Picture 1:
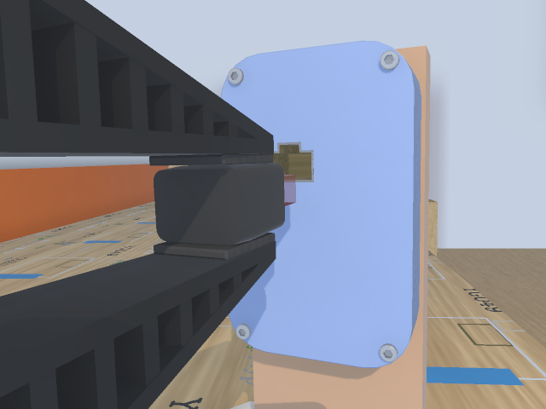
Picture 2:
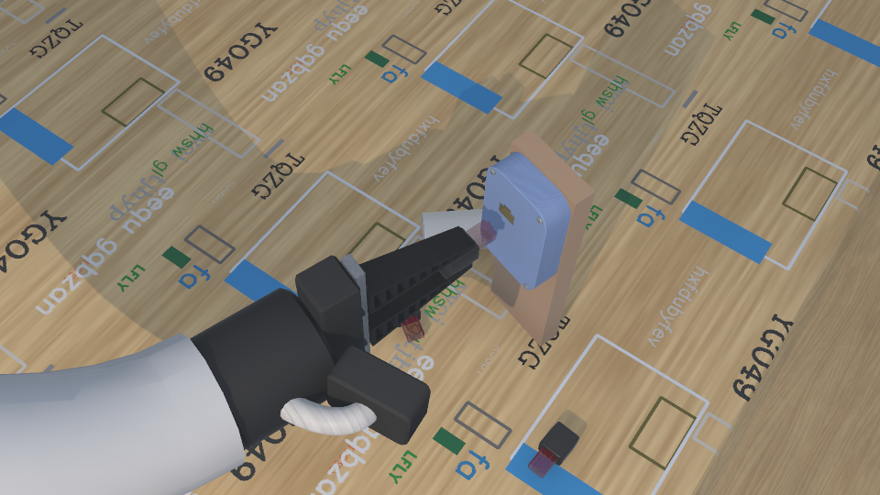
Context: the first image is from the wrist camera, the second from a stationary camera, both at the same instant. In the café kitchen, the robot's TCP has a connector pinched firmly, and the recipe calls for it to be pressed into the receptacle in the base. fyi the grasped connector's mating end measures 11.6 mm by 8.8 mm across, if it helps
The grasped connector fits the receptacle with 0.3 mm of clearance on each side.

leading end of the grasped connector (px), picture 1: [273, 188]
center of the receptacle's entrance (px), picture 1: [289, 166]
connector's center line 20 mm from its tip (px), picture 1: [234, 197]
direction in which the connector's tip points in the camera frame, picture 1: [0.40, -0.12, 0.91]
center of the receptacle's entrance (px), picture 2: [506, 213]
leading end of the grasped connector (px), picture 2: [490, 229]
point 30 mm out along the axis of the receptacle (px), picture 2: [465, 239]
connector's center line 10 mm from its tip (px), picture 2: [476, 237]
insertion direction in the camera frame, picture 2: [0.79, -0.50, 0.35]
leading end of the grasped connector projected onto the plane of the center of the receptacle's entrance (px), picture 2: [506, 219]
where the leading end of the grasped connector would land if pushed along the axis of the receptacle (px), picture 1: [291, 185]
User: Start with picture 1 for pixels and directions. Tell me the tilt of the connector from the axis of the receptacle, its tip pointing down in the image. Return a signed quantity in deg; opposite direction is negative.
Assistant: -1.3
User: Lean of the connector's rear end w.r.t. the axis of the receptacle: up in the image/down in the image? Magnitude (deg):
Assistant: 1.3 deg down
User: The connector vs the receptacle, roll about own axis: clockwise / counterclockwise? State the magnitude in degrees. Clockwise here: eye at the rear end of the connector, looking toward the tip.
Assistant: 0.0 deg
